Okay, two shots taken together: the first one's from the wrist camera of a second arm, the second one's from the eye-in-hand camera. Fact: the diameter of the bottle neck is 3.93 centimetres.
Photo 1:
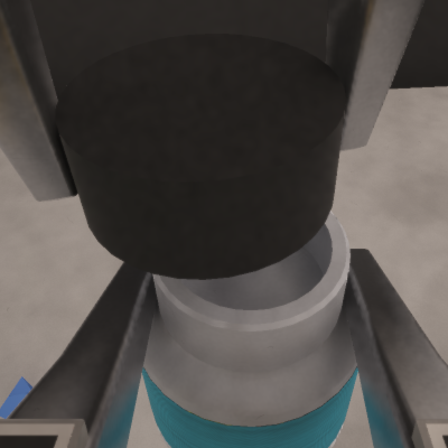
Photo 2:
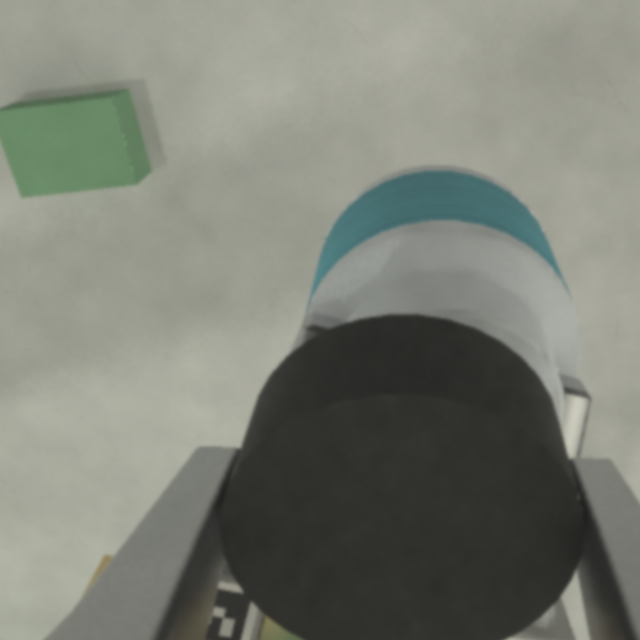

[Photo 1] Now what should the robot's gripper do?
Shift the held lid 7.2 mm right and 2.4 mm to the near side. Then push it straight on.
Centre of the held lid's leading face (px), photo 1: (210, 181)
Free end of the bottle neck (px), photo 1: (250, 240)
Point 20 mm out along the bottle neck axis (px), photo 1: (250, 160)
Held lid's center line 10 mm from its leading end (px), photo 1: (206, 137)
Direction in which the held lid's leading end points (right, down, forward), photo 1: [0.01, 0.79, 0.62]
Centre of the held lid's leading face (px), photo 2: (405, 449)
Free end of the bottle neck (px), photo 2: (444, 417)
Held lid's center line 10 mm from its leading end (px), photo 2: (403, 495)
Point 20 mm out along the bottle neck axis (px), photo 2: (450, 500)
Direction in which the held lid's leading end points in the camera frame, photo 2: [0.01, -0.51, 0.86]
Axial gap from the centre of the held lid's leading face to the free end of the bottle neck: 13.4 mm
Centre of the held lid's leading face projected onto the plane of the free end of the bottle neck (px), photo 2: (405, 397)
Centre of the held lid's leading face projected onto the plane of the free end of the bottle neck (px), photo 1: (213, 232)
